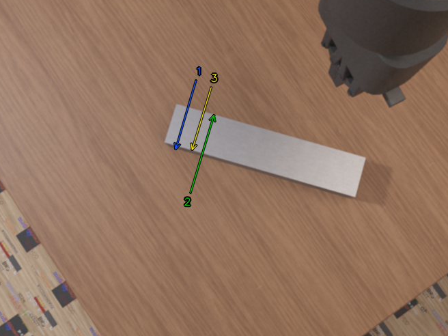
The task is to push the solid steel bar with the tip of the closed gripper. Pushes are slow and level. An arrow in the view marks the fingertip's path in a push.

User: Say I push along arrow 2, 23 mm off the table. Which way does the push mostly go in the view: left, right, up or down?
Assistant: up

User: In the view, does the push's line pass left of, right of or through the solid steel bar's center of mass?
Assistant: Left of it

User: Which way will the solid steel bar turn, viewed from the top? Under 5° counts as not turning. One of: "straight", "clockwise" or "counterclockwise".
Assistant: clockwise
